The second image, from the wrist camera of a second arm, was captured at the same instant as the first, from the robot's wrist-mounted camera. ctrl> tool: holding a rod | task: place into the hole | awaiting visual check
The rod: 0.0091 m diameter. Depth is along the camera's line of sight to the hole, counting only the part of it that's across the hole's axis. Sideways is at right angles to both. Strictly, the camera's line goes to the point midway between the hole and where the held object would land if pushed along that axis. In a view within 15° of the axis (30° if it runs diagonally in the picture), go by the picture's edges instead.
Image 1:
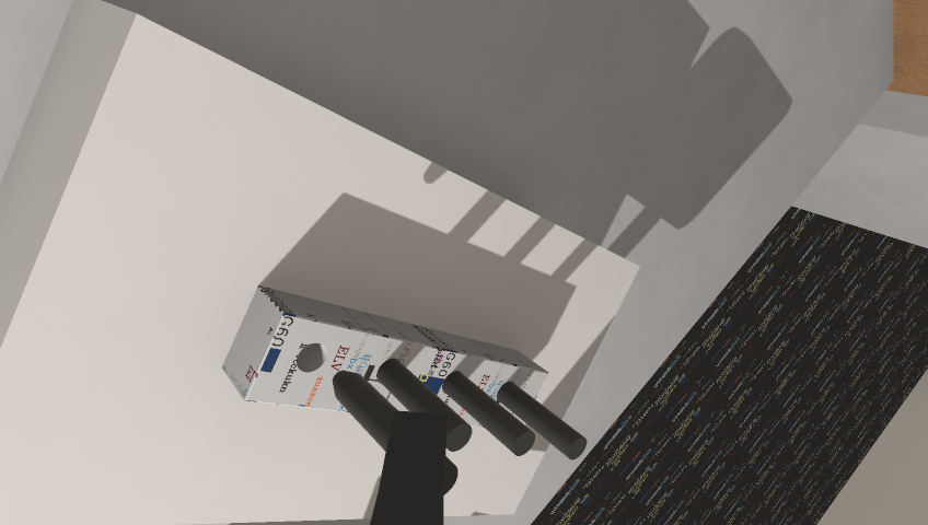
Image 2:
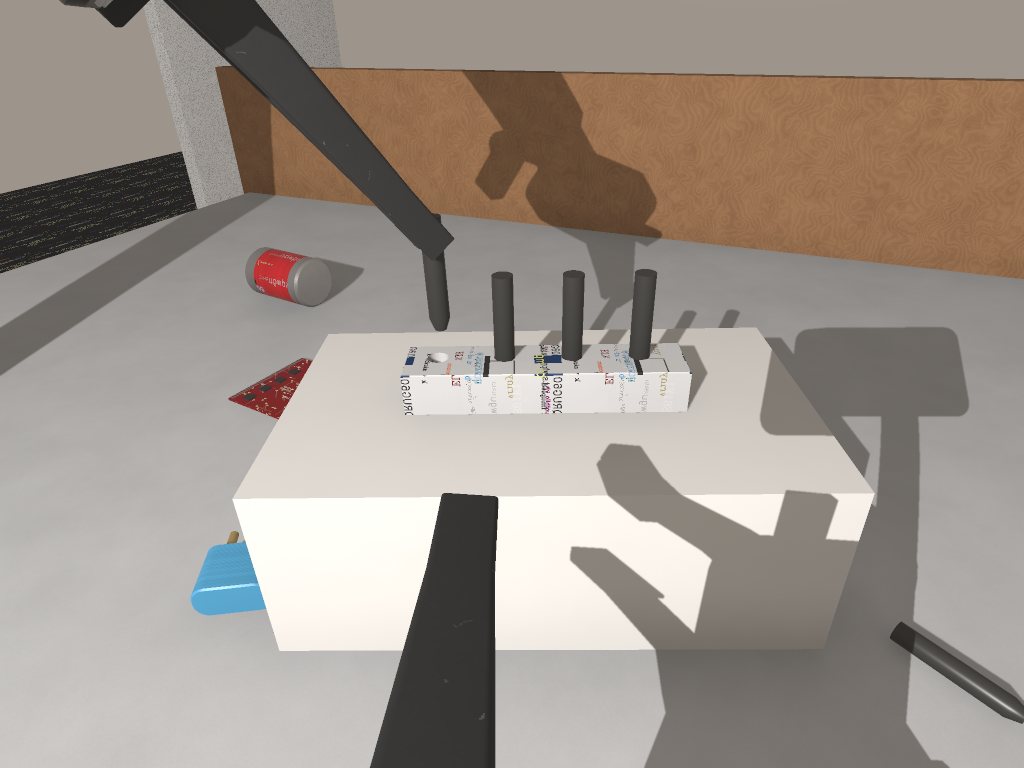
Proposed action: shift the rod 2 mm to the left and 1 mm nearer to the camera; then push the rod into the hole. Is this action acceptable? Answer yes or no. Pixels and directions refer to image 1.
Yes. It's already straight, so go ahead.

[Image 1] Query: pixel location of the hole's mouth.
[311, 357]

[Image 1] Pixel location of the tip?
[340, 378]

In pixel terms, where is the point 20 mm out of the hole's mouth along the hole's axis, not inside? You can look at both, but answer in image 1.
[343, 392]

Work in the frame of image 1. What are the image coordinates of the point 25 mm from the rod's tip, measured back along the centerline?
[386, 424]

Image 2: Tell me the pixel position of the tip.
[440, 328]

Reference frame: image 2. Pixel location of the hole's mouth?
[438, 357]

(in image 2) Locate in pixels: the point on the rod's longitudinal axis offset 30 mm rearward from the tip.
[434, 262]

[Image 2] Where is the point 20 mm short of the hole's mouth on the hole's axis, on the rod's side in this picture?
[434, 316]

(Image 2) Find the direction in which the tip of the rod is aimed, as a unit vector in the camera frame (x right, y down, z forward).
[0.04, 0.88, 0.48]

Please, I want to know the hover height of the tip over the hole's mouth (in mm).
14 mm

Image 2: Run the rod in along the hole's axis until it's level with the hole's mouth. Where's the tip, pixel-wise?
[443, 356]

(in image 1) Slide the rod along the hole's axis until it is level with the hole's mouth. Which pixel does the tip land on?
[319, 355]

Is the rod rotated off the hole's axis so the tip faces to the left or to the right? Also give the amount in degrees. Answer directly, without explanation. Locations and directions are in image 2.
Right, 0.8 degrees
